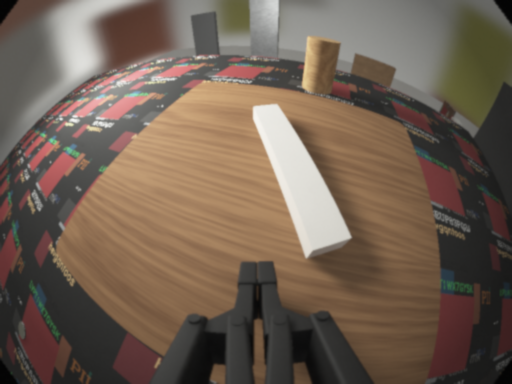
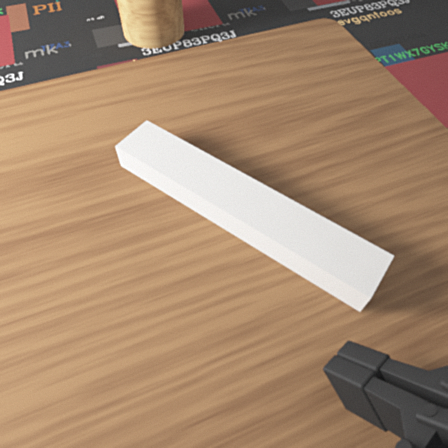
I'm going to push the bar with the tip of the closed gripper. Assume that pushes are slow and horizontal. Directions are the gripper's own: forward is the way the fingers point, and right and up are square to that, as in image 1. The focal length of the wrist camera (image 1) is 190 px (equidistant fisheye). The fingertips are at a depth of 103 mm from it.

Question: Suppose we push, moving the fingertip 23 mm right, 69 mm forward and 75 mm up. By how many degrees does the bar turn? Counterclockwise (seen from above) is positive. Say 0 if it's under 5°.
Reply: 0
